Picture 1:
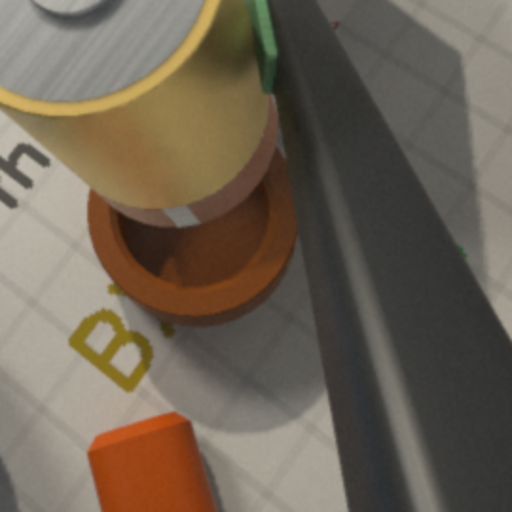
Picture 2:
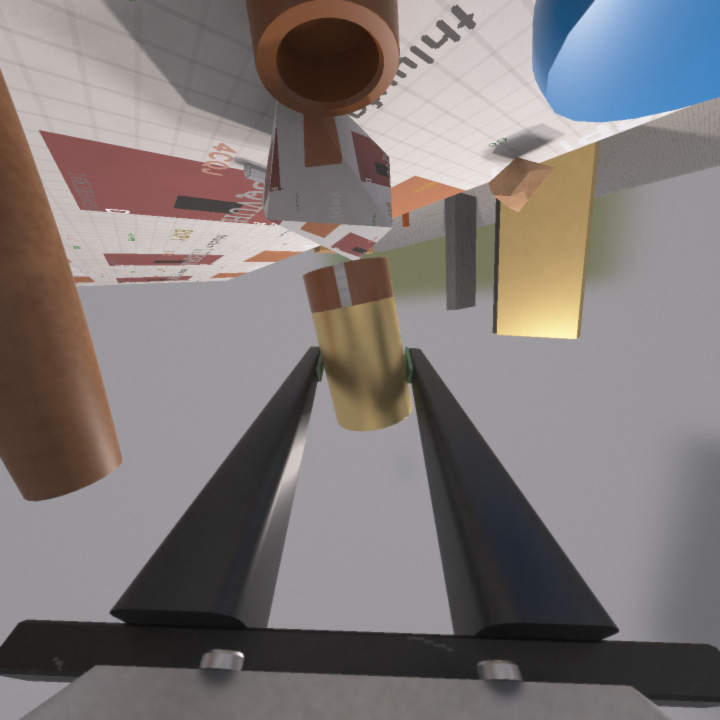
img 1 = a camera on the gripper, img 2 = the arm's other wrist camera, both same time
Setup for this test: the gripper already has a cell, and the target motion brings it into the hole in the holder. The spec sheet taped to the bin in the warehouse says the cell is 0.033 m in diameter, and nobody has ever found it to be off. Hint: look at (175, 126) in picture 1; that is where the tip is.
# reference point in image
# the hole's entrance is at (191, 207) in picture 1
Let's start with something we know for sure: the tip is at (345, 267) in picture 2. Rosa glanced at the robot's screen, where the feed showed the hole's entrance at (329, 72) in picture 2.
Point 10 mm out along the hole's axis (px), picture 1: (188, 197)
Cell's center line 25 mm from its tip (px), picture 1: (143, 76)
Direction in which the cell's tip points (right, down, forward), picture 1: [0.23, 0.36, 0.90]
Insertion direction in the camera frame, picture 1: [0.13, 0.38, 0.92]
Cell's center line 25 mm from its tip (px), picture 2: (357, 331)
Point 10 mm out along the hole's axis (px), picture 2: (332, 108)
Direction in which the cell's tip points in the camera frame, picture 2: [-0.20, -0.95, -0.22]
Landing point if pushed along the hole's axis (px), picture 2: (325, 72)
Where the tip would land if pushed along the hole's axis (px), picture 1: (196, 208)
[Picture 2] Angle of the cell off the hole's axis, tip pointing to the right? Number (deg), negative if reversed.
-6
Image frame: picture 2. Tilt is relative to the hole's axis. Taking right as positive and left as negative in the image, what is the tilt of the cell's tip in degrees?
-6°
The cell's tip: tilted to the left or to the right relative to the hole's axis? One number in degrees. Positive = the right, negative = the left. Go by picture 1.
6
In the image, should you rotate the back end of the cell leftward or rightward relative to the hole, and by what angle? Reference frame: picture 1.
Rightward, 6°
